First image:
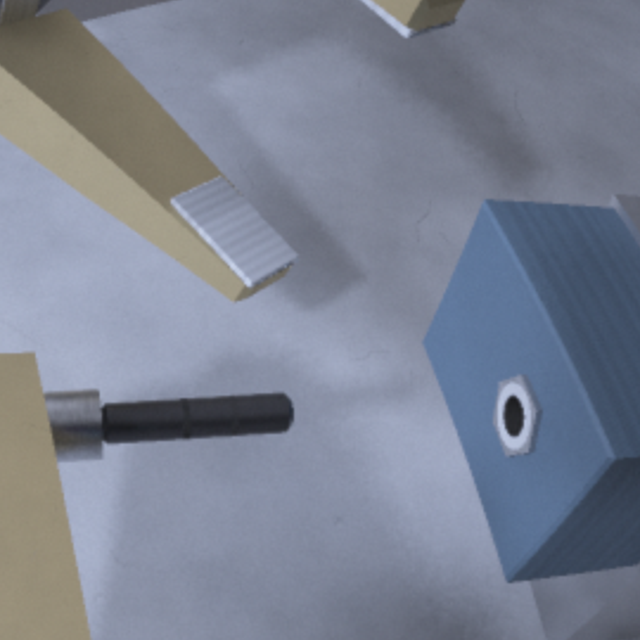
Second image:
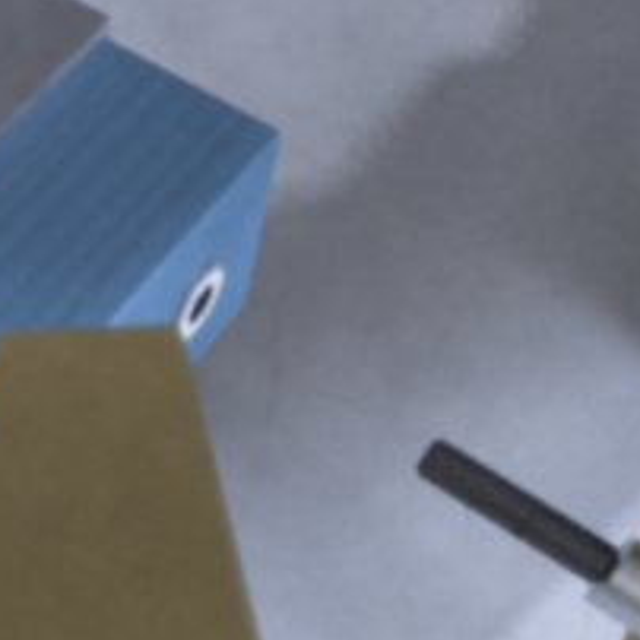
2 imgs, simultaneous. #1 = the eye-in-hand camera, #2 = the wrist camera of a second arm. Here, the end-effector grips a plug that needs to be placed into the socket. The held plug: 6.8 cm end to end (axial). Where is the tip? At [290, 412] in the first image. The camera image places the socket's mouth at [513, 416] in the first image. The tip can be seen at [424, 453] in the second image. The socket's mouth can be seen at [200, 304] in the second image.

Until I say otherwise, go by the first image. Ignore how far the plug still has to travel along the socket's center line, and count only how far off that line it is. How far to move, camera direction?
1.5 mm toward the camera.
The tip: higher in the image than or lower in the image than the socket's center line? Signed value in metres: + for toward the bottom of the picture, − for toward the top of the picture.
-0.0022
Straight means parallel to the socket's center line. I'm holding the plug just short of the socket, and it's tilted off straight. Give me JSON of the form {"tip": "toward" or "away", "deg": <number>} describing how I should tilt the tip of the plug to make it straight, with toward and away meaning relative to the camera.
{"tip": "away", "deg": 2}
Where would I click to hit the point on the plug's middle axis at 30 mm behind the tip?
[100, 424]
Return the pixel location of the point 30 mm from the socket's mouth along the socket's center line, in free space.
[355, 423]
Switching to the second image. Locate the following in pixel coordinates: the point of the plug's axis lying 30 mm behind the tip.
[609, 569]
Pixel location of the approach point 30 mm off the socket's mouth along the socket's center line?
[369, 404]
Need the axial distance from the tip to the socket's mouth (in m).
0.0406 m
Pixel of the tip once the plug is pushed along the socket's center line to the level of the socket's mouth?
[191, 315]
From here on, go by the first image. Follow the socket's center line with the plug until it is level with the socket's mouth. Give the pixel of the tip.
[508, 403]
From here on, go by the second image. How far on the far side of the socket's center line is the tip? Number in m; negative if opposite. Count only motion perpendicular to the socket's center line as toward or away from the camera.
-0.0016
